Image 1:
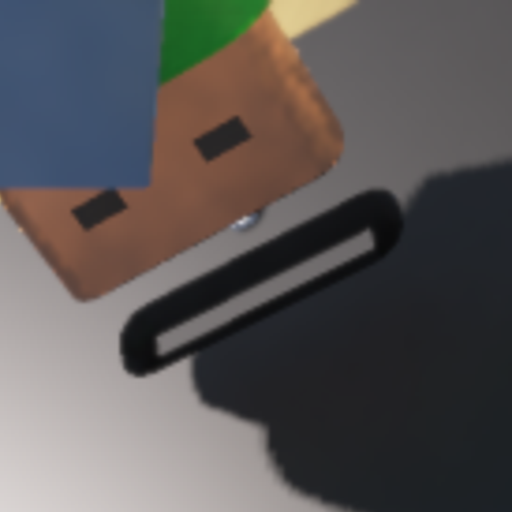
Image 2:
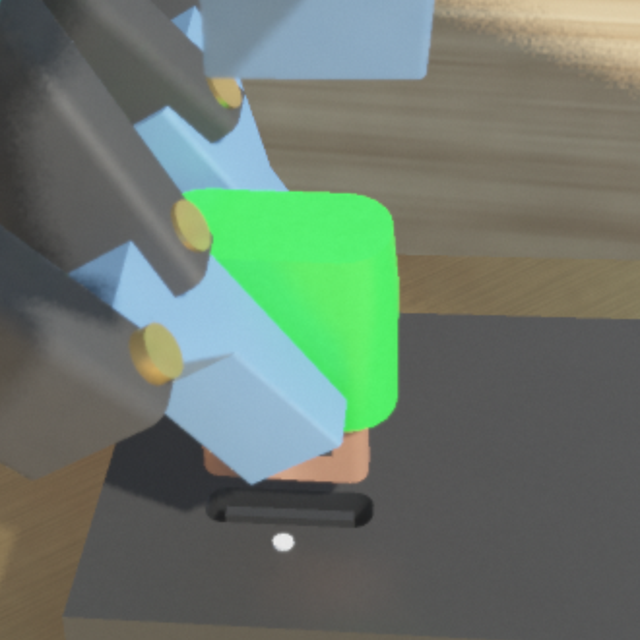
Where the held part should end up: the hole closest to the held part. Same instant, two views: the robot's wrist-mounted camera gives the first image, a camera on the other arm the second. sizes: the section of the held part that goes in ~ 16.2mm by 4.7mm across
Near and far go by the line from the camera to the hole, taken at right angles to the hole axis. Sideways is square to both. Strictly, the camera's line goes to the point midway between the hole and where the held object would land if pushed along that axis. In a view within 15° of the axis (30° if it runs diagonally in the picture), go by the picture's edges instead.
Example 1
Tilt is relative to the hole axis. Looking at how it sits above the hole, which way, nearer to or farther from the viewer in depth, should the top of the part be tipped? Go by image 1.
Toward the viewer
